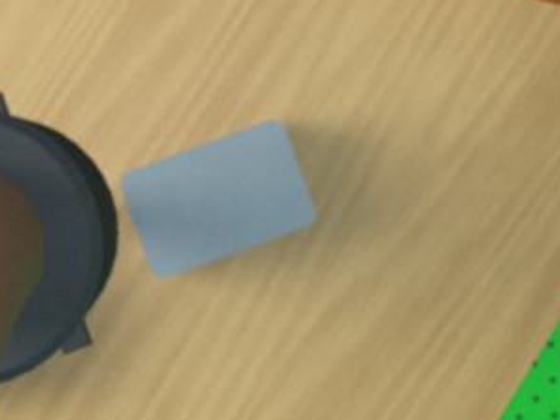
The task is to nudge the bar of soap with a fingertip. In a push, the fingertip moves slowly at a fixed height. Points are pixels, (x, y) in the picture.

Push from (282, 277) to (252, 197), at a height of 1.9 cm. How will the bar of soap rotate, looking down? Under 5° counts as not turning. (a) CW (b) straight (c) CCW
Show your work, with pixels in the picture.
In the picture, it goes mostly up.
The center of mass is at (216, 198).
The push's line passes right of the center of mass.
Pushing up, right of the center of mass, turns it counterclockwise.
Answer: c
